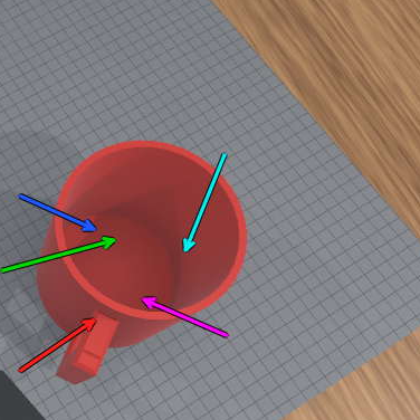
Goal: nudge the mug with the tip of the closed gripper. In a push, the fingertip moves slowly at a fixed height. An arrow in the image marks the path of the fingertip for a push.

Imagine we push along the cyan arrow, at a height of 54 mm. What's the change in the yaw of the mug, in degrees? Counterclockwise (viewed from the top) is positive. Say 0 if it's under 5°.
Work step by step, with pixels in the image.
The push goes from [224, 154] to [185, 249].
In the image, it goes mostly down.
The center of mass is at [118, 268]. Projected to the push's height, it's at [124, 260].
The push's line passes right of the center of mass.
Pushing down, right of the center of mass, turns it clockwise.
Answer: -40
